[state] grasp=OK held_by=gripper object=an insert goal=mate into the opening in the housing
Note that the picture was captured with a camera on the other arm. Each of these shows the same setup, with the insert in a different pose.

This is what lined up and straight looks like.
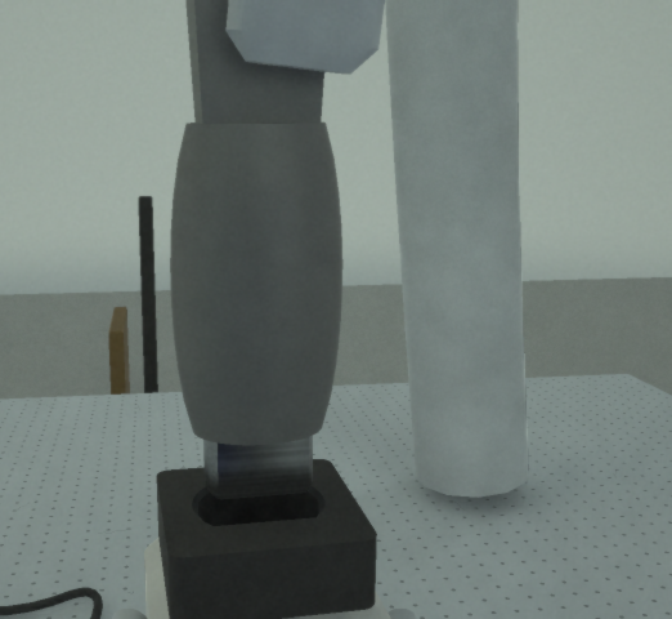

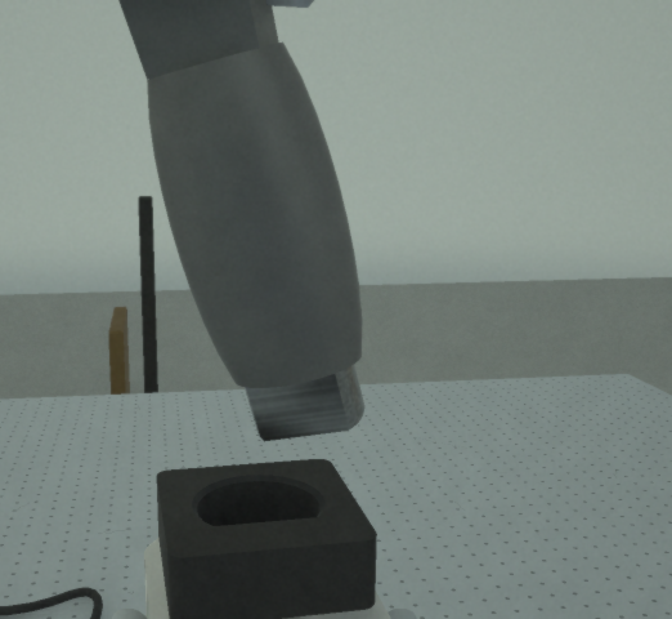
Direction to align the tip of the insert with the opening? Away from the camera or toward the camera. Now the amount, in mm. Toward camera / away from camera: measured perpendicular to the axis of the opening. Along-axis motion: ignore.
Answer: 0 mm
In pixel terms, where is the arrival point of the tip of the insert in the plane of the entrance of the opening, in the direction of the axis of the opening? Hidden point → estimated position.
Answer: [311, 502]

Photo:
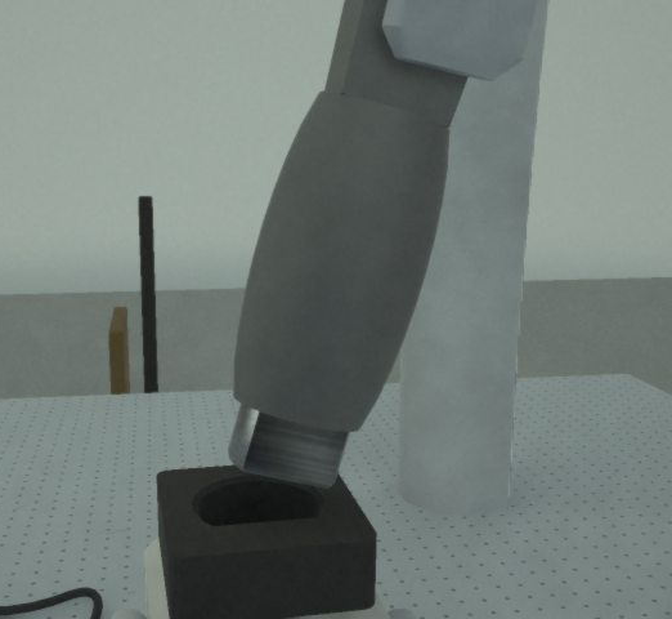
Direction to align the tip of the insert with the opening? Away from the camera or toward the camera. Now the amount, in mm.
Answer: Away, 2 mm
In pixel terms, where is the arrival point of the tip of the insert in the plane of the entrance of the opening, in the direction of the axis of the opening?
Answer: [280, 511]

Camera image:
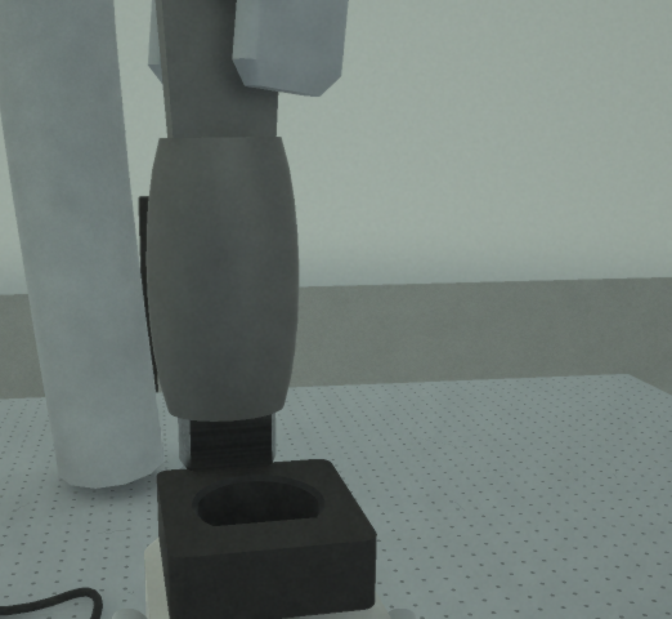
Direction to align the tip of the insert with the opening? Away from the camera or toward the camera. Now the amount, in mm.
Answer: Toward, 10 mm
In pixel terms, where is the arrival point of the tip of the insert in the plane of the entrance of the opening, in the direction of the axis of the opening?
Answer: [227, 461]

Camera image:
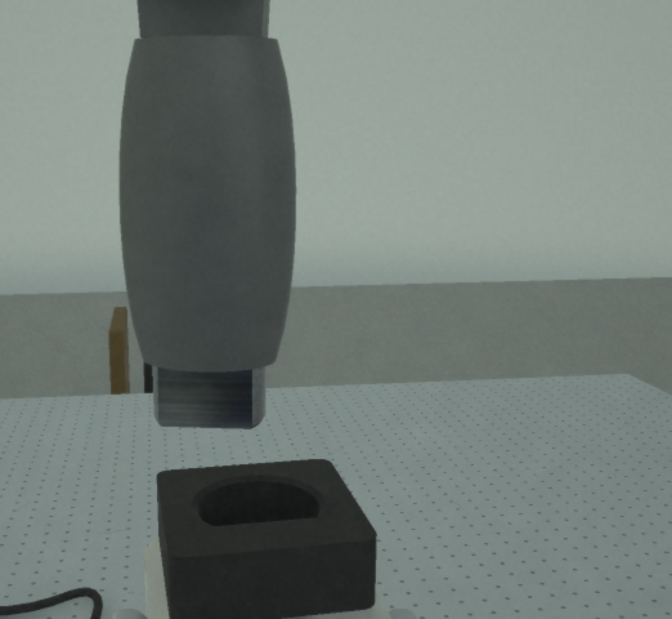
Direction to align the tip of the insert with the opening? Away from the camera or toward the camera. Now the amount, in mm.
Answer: 0 mm
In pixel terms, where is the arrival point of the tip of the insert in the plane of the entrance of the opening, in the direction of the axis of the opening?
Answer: [211, 505]
